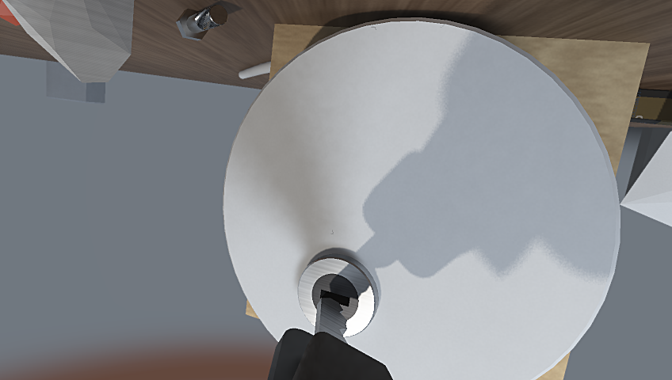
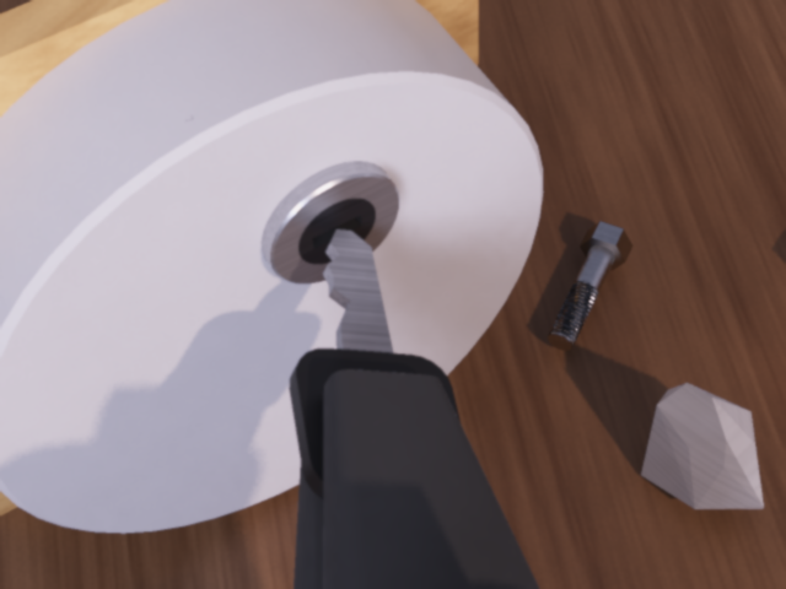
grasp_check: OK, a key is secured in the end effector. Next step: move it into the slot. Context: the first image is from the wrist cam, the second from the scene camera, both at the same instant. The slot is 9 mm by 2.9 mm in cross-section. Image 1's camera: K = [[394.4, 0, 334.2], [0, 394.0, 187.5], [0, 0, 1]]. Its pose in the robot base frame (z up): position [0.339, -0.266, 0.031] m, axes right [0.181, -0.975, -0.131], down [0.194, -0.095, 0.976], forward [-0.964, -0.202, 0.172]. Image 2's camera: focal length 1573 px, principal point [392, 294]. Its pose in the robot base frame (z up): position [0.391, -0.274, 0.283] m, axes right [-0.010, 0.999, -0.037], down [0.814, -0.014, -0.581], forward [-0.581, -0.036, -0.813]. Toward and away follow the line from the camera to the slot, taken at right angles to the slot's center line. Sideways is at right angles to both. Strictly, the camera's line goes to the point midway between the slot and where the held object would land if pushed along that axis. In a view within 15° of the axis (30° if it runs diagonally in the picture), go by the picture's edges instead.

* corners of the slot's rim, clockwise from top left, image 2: [312, 238], [360, 214], [361, 225], [313, 248]
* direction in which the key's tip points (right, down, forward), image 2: [-0.17, -0.80, 0.58]
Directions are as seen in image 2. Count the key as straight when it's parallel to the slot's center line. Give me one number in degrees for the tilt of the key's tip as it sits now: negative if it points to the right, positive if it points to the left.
-20°
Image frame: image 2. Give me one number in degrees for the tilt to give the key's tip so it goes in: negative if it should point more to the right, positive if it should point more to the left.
+20°
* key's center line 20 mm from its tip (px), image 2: [361, 335]
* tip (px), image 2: [341, 234]
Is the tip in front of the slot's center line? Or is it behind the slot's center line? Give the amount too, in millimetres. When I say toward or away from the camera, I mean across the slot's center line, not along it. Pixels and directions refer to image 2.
in front, 1.0 mm
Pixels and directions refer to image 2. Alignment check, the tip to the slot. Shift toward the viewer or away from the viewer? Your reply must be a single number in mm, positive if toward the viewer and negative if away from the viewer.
-1.0
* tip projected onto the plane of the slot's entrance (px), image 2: [336, 227]
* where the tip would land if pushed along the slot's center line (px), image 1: [334, 301]
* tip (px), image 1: [332, 303]
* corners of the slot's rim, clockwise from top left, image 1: [321, 289], [350, 297], [348, 306], [319, 298]
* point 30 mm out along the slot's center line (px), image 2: [434, 362]
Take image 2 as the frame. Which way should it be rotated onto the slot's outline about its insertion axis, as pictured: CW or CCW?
CCW
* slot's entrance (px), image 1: [334, 298]
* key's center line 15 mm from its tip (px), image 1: [332, 331]
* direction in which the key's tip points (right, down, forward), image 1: [0.00, -0.18, 0.98]
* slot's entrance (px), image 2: [337, 231]
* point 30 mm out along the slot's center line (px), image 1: [286, 349]
